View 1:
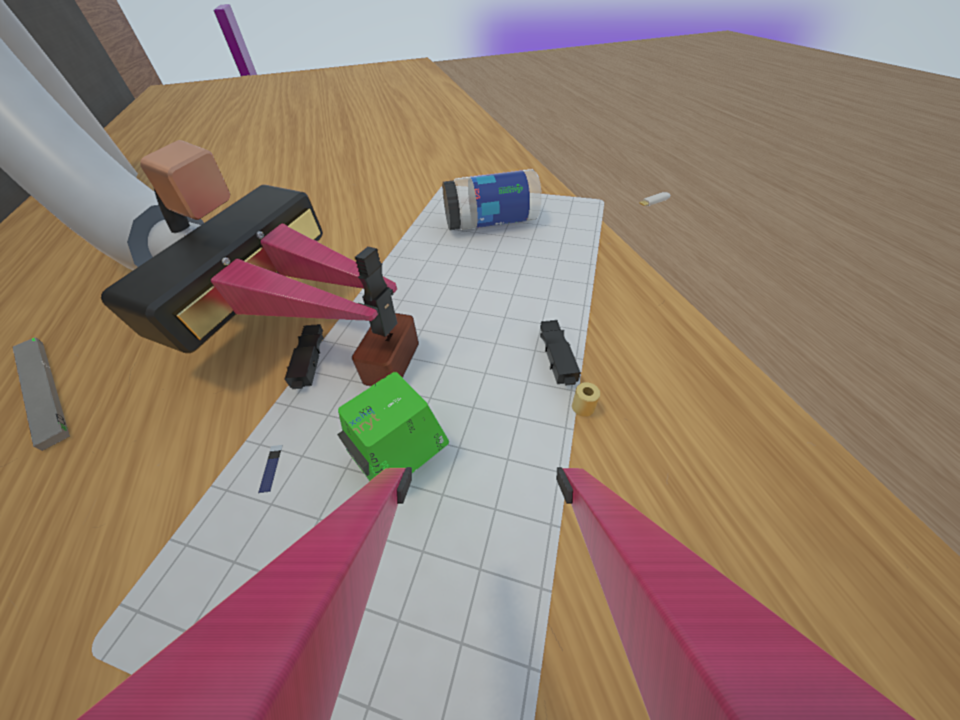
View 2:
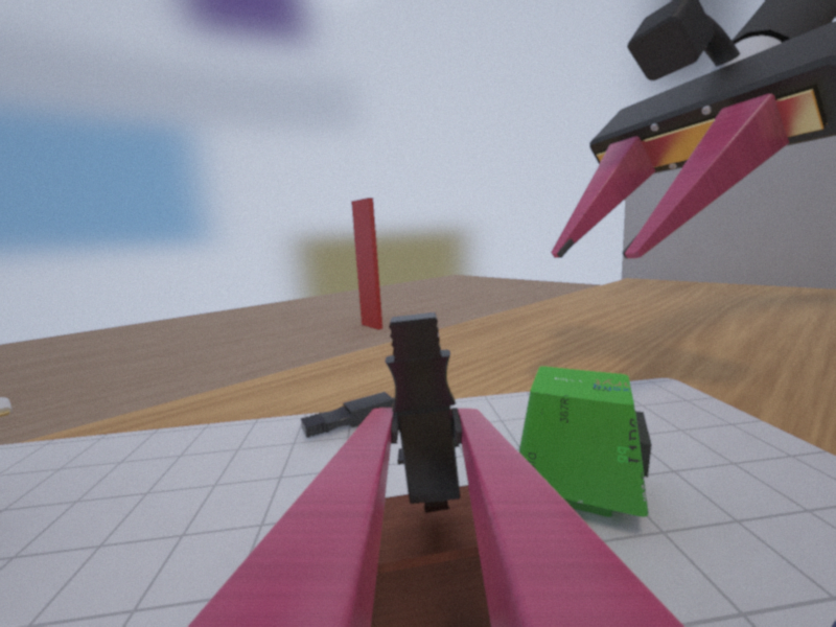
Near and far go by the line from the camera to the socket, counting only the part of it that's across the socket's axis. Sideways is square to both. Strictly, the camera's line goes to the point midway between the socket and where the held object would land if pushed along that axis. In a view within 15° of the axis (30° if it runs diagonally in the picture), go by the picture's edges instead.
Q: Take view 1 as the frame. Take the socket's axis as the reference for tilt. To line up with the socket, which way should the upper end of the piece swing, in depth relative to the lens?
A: Toward the lens

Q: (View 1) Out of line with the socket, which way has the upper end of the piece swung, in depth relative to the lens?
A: Away from the lens

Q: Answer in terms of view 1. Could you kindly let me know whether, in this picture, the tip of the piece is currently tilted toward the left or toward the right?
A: The tip is tilted toward the left.

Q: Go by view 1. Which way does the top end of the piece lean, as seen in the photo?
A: Right

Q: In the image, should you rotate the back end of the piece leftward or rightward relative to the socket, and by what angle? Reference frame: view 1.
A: Leftward, 2°

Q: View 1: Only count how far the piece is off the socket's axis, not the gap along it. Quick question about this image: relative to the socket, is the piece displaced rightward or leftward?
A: It's displaced leftward.

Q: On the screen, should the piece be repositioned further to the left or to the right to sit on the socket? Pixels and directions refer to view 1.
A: It should be repositioned further to the right.

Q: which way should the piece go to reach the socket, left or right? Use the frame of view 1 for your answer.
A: right

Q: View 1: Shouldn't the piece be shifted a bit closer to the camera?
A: Yes

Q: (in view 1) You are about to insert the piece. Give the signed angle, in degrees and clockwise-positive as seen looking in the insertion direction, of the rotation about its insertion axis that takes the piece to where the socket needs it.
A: -9°
